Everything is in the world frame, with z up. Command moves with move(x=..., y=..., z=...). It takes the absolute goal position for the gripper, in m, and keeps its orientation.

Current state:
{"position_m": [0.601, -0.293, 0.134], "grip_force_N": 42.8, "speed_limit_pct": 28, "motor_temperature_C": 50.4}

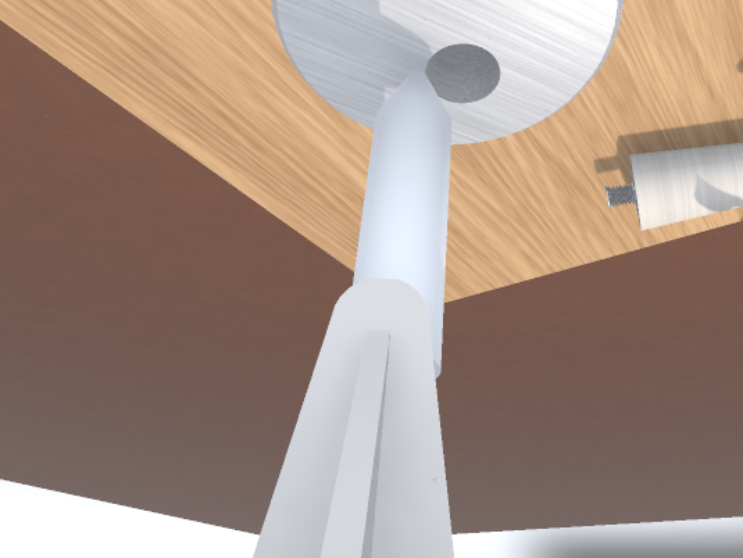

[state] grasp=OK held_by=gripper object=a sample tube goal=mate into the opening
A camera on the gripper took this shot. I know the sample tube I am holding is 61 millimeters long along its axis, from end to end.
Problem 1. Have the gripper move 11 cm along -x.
move(x=0.491, y=-0.293, z=0.134)
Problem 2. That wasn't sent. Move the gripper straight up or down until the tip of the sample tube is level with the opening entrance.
move(x=0.601, y=-0.293, z=0.133)
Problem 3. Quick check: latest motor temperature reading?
50.4 C
